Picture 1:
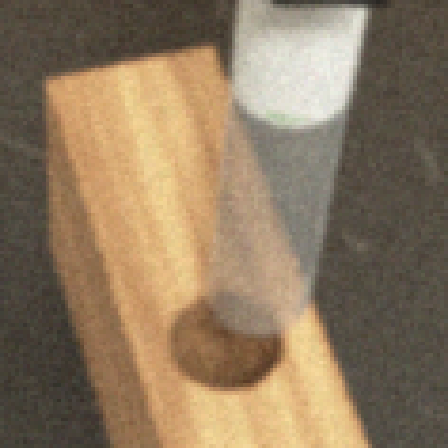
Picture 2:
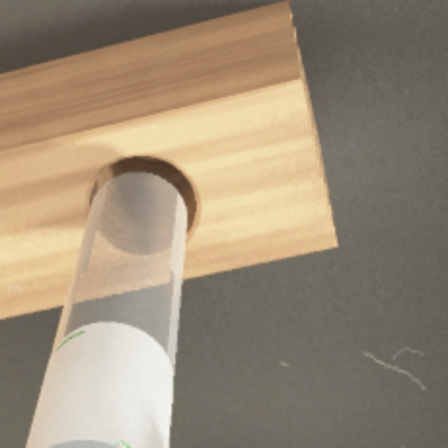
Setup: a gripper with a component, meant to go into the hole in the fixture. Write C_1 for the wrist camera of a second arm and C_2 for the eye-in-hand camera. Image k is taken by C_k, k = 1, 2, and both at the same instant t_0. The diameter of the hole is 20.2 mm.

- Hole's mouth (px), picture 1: (226,338)
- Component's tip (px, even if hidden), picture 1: (257,295)
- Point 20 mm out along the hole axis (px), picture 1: (233,275)
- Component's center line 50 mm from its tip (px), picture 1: (286,110)
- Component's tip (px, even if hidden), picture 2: (138,215)
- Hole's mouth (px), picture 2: (142,208)
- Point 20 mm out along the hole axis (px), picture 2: (135,252)
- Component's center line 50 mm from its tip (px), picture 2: (114,352)
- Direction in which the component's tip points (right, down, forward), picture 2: [0.09, -0.46, 0.89]
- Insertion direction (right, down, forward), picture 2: [0.08, -0.47, 0.88]
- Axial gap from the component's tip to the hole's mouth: 14.1 mm
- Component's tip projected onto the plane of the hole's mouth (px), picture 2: (143,185)
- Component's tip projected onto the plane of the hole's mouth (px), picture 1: (252,339)
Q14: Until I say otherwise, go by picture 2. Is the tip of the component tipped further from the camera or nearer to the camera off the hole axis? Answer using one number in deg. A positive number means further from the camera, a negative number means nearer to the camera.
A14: 1
